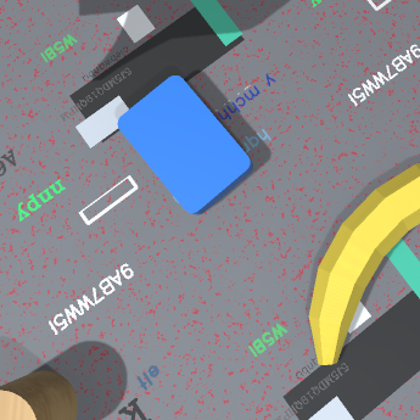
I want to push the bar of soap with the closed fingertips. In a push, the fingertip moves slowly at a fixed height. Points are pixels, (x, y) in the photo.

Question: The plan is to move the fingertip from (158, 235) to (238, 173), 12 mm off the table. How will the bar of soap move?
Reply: It slides, and turns counterclockwise by about 40° (seen from above).
